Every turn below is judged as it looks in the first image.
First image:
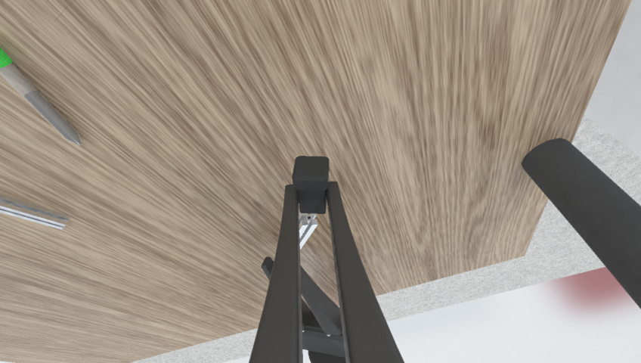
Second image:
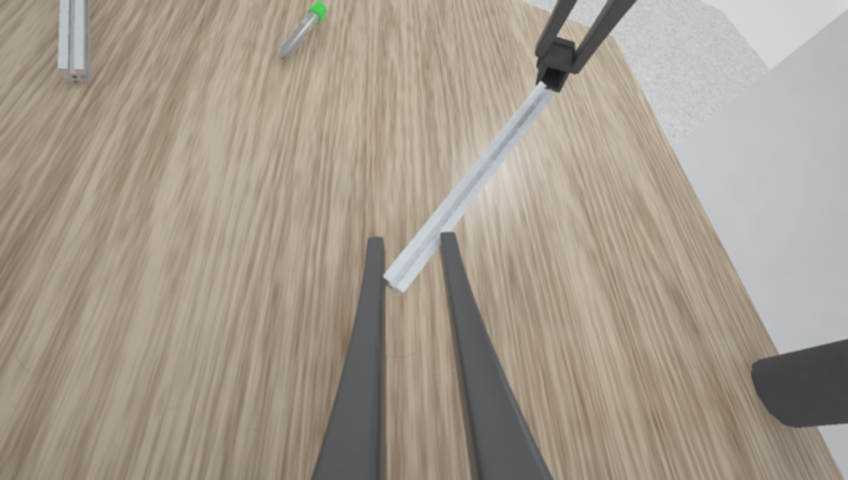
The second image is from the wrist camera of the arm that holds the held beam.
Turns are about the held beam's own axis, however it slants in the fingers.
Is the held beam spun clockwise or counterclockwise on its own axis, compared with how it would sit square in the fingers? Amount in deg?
Counterclockwise, 20°
